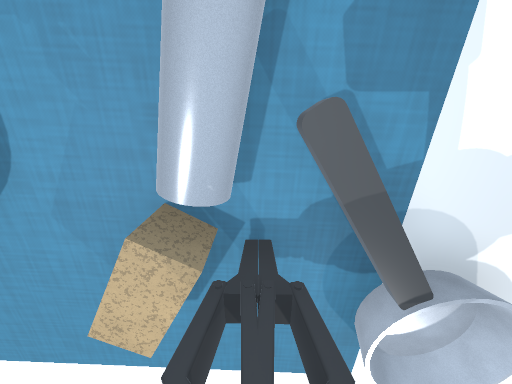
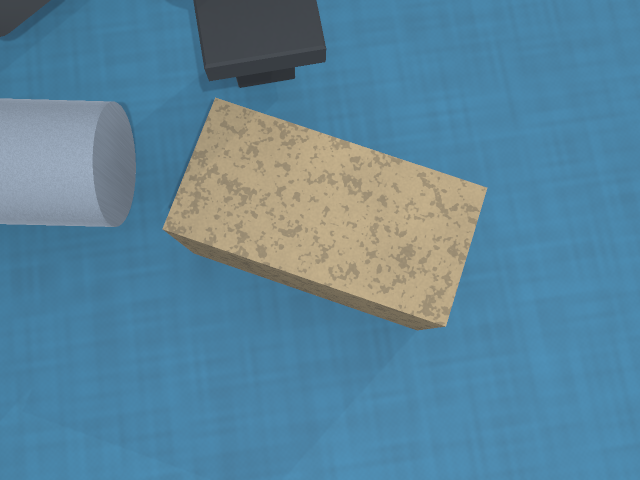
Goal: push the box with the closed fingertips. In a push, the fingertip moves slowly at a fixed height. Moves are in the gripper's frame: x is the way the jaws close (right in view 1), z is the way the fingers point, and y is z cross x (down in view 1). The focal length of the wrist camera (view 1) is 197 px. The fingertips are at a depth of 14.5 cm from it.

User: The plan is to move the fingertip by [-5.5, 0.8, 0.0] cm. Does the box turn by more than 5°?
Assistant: Yes
